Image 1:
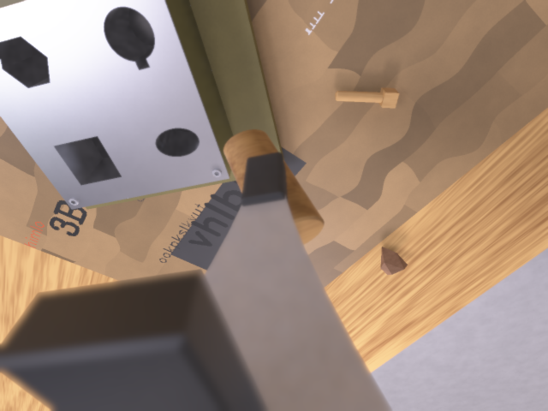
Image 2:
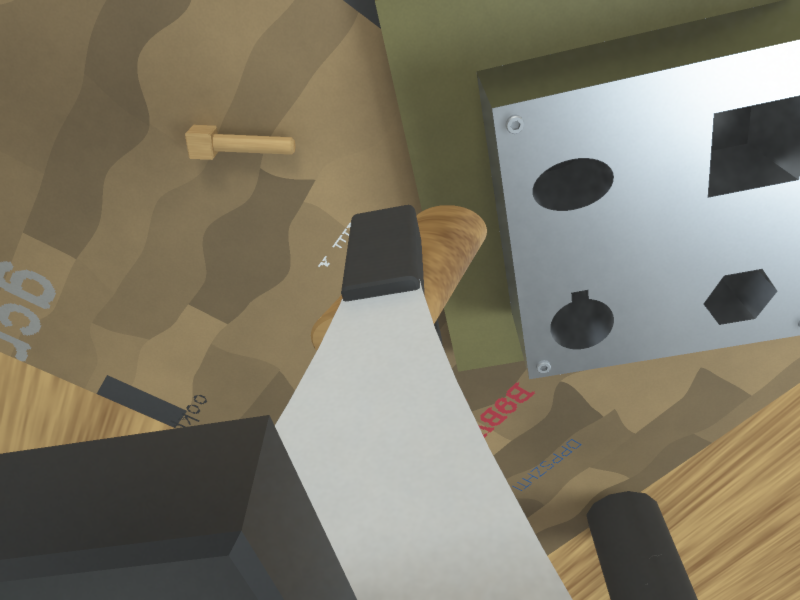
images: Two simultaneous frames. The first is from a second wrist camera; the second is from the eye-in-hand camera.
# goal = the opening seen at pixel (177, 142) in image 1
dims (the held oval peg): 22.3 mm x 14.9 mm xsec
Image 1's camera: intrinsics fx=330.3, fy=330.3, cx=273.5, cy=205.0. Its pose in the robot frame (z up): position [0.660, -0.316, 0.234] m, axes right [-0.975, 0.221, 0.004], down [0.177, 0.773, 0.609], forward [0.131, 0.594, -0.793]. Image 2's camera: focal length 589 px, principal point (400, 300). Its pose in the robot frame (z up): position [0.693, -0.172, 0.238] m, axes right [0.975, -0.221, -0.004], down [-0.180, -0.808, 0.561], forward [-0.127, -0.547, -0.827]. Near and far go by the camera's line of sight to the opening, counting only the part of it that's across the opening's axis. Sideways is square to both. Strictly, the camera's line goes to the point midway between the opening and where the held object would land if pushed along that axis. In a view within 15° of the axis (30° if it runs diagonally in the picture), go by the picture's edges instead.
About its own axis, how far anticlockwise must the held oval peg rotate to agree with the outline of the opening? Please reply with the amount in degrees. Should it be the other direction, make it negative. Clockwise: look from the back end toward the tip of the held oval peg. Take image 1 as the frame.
1.4

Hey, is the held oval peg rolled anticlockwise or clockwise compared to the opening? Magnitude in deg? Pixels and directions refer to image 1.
clockwise, 1.4°

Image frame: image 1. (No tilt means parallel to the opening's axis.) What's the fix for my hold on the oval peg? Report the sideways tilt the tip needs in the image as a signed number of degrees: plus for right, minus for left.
20.1°

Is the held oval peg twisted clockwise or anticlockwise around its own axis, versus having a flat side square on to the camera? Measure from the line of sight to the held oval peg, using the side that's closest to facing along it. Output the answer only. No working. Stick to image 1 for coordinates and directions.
clockwise

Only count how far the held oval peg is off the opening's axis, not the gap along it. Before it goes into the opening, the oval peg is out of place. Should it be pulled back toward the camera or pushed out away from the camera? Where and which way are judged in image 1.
Pushed out

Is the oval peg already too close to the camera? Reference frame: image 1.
Yes
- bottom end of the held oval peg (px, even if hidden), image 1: (245, 143)
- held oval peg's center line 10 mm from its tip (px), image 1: (251, 155)
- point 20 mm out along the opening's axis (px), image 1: (167, 162)
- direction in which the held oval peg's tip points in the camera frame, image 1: [-0.34, -0.64, 0.69]
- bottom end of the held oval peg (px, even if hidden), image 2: (448, 229)
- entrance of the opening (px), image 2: (572, 185)
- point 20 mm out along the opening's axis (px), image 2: (590, 215)
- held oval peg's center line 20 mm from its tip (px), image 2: (426, 258)
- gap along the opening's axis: 14.9 mm
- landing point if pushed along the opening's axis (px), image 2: (445, 206)
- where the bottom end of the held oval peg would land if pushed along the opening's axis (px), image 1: (247, 130)
